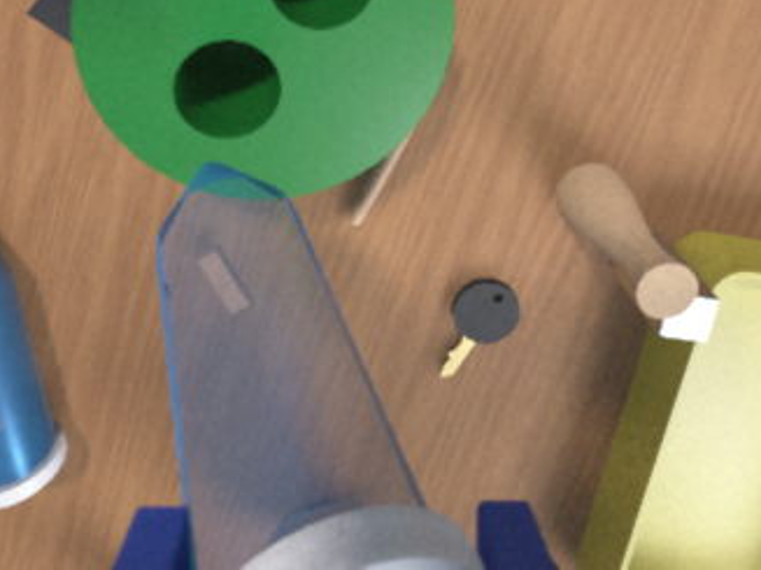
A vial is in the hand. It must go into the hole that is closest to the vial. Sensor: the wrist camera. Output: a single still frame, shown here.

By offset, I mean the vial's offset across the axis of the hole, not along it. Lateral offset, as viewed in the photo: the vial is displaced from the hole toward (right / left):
Left
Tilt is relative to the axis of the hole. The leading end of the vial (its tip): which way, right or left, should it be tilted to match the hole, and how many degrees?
Right, 10°
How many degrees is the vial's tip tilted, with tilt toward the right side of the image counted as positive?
-10°
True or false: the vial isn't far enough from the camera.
False
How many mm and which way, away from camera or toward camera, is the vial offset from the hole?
7.3 mm away from the camera.
